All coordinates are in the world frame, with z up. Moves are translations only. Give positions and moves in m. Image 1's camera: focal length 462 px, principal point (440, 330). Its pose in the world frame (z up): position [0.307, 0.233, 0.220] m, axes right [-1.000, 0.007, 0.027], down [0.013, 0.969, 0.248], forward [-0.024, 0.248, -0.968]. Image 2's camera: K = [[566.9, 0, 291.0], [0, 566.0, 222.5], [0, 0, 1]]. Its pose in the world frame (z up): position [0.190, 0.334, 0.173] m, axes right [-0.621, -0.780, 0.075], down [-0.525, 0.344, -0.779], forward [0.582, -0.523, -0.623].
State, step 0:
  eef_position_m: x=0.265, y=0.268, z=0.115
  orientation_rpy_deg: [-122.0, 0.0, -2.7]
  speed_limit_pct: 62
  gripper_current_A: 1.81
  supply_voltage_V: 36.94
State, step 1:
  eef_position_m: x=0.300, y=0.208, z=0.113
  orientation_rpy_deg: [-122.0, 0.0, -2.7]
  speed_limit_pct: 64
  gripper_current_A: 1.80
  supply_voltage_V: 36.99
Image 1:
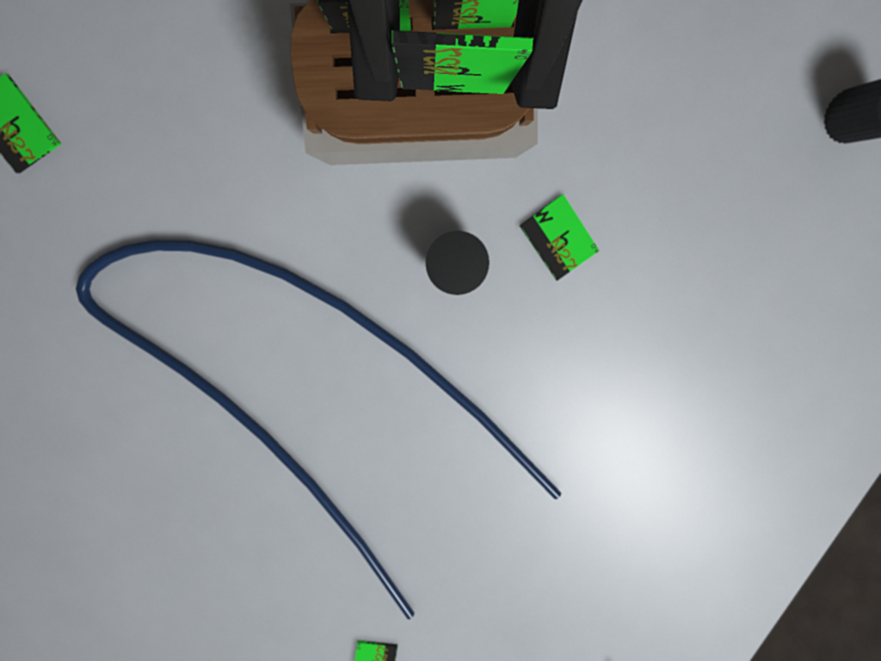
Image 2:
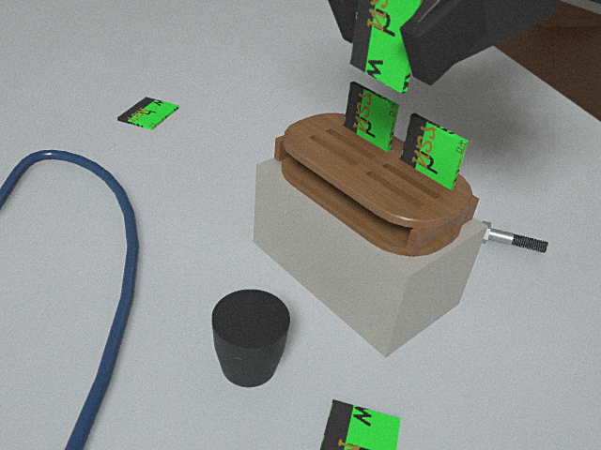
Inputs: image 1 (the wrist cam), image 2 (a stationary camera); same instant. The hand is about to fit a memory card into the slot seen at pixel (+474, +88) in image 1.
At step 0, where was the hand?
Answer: x=0.265, y=0.268, z=0.115
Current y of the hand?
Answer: 0.208 m
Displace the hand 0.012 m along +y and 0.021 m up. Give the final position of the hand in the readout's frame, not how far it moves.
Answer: x=0.300, y=0.220, z=0.134
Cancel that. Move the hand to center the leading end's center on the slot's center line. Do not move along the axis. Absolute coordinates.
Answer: x=0.291, y=0.199, z=0.113
